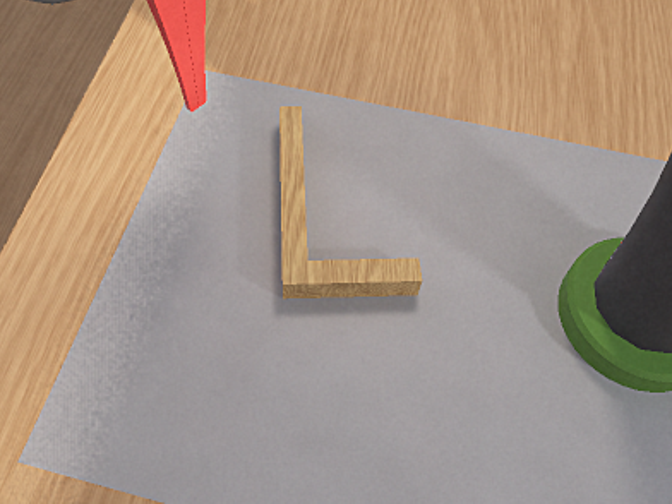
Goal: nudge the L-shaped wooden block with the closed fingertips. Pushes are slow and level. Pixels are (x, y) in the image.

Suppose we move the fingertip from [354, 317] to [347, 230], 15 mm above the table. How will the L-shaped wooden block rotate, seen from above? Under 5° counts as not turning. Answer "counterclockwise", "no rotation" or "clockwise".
counterclockwise
